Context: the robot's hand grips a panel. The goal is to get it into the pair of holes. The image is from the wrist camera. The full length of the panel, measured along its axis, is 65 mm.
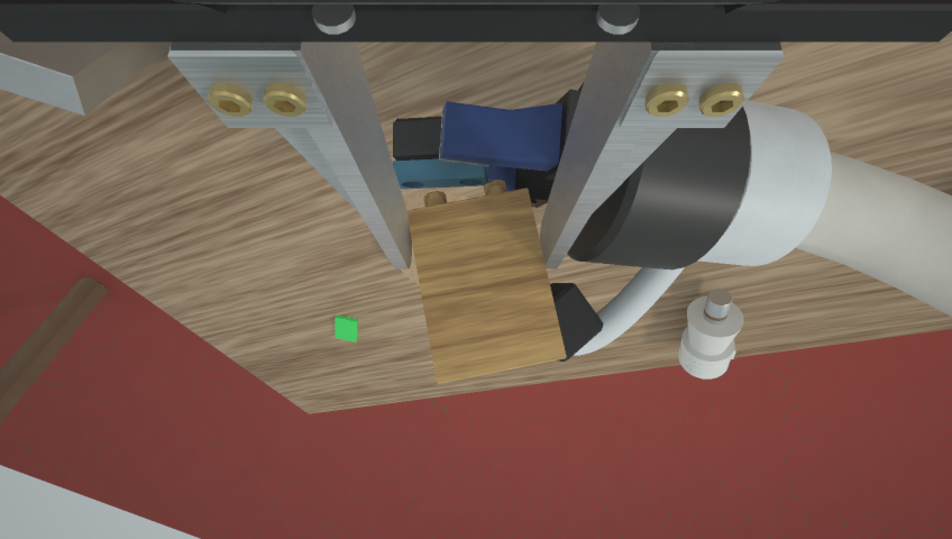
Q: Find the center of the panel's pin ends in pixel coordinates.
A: (464, 189)

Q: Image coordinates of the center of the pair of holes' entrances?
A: (441, 183)

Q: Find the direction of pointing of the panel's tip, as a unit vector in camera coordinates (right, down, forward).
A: [-0.19, -0.96, 0.19]

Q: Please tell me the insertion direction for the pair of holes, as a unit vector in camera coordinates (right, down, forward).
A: [-0.01, -1.00, 0.07]

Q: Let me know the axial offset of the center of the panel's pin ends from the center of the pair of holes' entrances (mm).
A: 3.6 mm

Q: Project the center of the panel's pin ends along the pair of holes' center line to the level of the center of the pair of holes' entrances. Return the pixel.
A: (464, 179)

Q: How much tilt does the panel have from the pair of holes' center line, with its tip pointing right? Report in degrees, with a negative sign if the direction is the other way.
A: -10

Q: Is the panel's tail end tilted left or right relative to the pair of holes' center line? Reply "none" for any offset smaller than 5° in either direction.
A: right

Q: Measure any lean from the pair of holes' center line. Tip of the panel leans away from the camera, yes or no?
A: Yes

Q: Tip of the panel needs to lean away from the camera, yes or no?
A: No

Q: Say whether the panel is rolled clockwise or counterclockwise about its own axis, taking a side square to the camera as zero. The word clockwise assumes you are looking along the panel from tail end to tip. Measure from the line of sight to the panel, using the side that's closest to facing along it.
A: clockwise

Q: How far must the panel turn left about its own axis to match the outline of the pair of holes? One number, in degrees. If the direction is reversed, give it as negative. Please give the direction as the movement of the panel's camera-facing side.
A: 9

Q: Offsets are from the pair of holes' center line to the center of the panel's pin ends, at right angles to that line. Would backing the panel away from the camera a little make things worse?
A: No

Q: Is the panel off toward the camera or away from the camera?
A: toward the camera

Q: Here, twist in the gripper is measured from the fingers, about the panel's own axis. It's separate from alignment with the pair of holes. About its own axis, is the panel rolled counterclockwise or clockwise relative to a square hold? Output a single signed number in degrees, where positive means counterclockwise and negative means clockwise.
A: 0

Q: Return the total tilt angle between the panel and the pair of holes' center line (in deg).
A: 13°

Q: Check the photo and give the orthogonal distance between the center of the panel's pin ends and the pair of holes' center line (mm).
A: 10.5 mm
